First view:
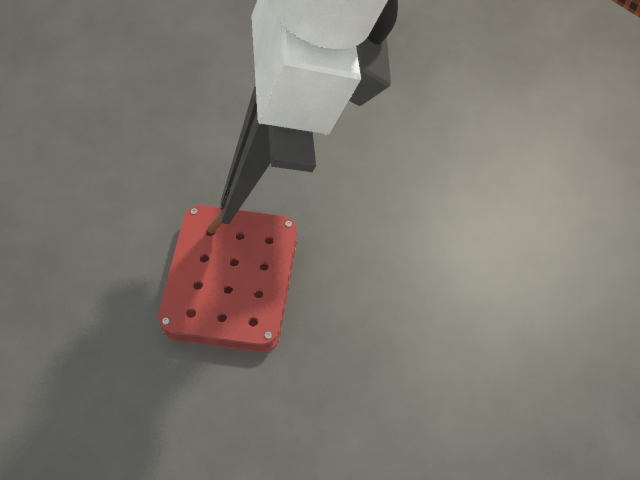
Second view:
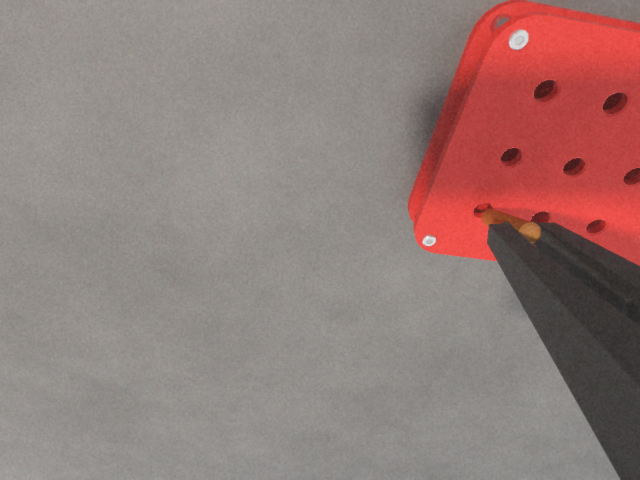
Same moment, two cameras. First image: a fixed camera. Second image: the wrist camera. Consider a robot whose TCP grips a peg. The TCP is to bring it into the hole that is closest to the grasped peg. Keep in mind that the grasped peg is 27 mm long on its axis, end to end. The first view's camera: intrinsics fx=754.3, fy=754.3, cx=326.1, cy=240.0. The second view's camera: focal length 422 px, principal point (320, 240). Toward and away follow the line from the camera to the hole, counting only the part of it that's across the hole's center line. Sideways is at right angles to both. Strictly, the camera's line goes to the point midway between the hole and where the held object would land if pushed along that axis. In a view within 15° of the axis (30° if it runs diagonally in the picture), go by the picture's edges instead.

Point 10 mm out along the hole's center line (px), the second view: (494, 233)
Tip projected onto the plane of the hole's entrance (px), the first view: (211, 232)
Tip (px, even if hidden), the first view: (210, 230)
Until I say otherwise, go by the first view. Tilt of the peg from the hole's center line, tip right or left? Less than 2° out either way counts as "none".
Left
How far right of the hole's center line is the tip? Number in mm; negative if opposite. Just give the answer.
+0.3
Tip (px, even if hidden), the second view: (489, 217)
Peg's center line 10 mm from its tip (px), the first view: (217, 222)
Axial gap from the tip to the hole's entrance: 3.2 mm
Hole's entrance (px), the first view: (210, 231)
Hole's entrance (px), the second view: (483, 211)
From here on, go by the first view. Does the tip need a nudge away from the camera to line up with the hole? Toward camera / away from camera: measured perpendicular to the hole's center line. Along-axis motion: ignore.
Yes
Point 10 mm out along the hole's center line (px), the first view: (208, 223)
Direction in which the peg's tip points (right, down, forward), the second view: [0.05, -0.19, 0.98]
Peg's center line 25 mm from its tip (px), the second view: (526, 231)
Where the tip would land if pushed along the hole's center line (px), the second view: (486, 210)
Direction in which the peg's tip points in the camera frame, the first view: [-0.53, 0.47, 0.71]
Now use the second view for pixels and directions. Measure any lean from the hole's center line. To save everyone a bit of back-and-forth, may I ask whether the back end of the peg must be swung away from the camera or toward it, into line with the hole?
Away
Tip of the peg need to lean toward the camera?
Yes
